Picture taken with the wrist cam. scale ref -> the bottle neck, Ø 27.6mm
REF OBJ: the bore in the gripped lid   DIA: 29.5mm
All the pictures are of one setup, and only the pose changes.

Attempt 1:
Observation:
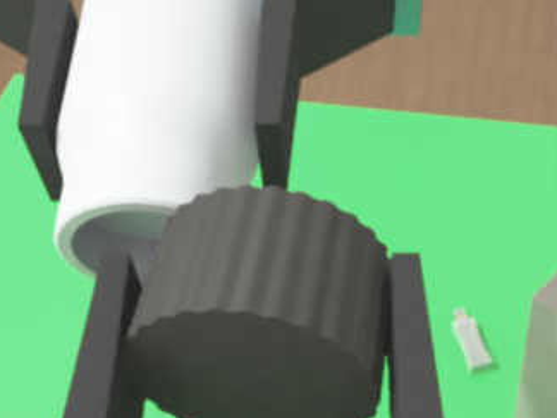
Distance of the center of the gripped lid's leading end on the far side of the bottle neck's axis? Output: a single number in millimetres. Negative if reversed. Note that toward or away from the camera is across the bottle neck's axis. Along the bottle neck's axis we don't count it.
-5

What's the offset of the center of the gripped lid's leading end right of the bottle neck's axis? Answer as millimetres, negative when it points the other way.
+20

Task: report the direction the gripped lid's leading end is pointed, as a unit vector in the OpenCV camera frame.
[0.13, -0.74, 0.66]

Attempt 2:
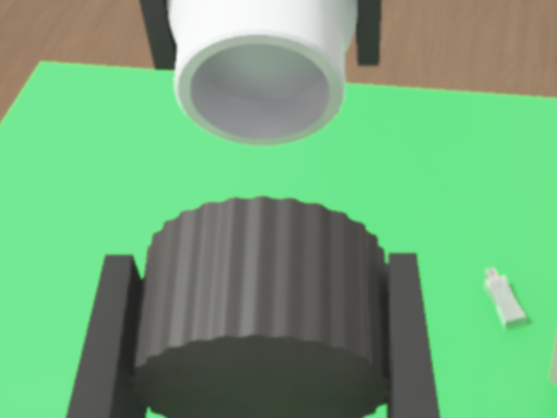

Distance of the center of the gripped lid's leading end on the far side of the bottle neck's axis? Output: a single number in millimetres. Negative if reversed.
+6

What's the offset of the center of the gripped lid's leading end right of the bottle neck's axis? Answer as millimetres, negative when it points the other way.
+2

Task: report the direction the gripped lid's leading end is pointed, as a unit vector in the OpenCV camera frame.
[-0.01, -0.82, 0.57]

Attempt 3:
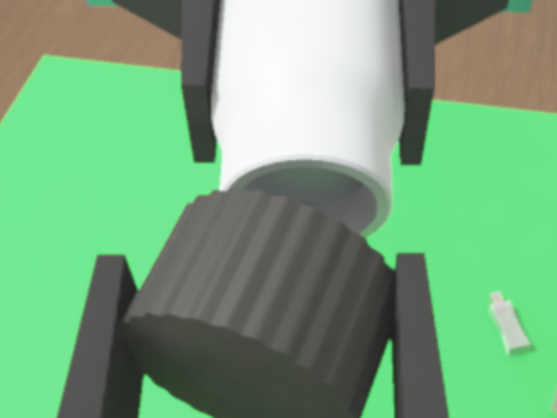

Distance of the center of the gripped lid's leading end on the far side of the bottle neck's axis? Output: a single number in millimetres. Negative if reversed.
-3

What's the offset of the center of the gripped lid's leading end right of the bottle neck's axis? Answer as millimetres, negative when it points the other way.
-2

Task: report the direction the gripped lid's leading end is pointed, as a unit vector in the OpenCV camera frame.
[0.34, -0.77, 0.55]

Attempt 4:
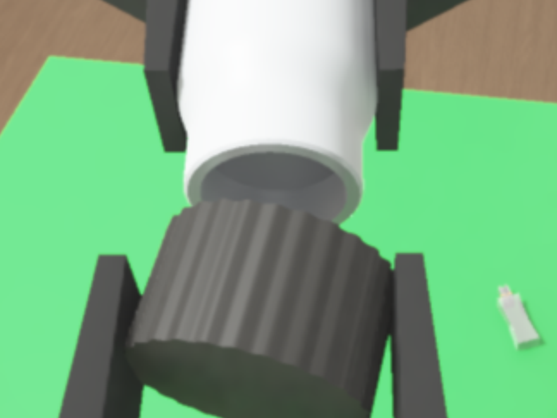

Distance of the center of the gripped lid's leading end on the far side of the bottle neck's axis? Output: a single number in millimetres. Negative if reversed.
+1

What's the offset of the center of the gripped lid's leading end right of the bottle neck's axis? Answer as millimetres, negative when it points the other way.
+2

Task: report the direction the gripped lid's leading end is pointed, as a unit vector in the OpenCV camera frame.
[0.22, -0.84, 0.49]

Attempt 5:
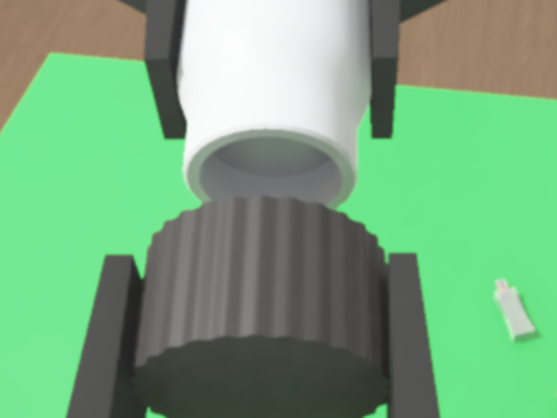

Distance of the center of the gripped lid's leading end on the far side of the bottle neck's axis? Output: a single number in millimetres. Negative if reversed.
0

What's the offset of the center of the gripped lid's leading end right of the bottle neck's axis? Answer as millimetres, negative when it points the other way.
0

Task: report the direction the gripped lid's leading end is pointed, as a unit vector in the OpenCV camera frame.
[-0.01, -0.82, 0.57]

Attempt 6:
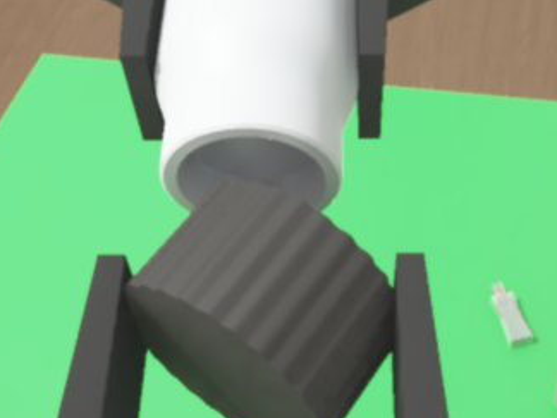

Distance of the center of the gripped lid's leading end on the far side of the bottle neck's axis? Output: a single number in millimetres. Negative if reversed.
+5

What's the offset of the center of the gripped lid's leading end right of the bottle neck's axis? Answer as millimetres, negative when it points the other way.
+8

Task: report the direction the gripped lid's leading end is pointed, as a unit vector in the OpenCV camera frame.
[0.55, -0.68, 0.49]
